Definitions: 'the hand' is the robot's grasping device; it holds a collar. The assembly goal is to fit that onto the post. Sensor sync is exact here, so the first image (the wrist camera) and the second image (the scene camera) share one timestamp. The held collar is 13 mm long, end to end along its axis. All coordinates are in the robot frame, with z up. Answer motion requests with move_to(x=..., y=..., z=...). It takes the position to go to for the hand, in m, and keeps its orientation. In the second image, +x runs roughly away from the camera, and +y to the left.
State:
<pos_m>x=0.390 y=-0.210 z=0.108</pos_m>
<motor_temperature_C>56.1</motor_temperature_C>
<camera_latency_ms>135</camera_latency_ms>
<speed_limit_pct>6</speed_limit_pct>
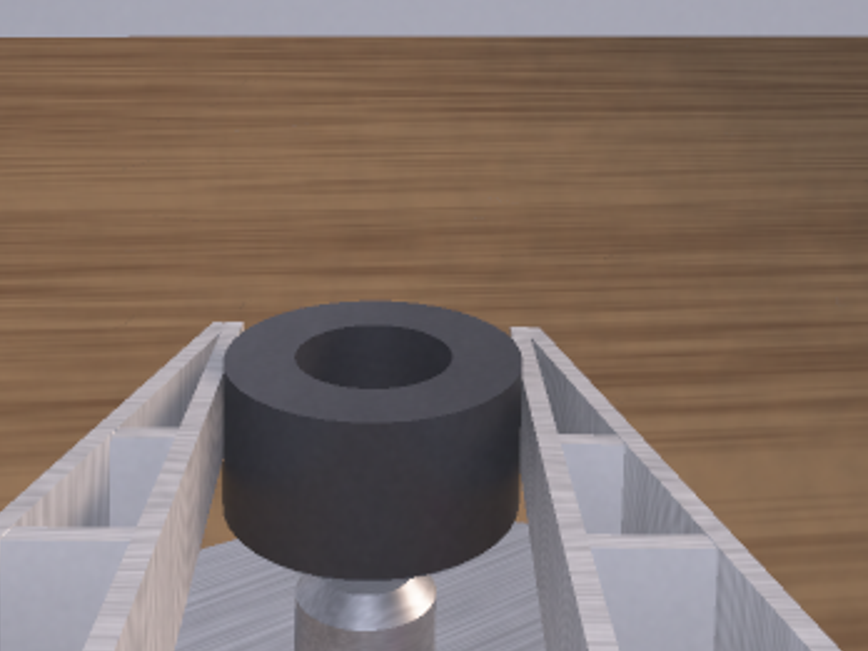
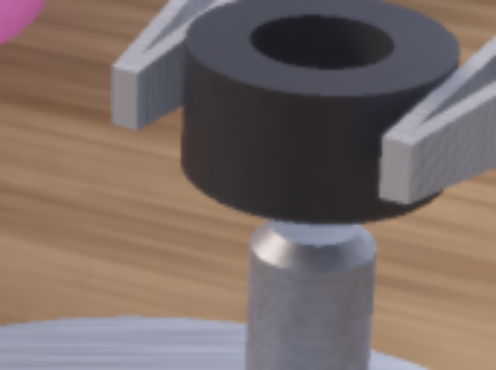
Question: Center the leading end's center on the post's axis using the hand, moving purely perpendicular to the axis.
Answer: move_to(x=0.390, y=-0.210, z=0.108)

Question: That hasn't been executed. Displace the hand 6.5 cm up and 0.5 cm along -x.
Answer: move_to(x=0.385, y=-0.210, z=0.173)
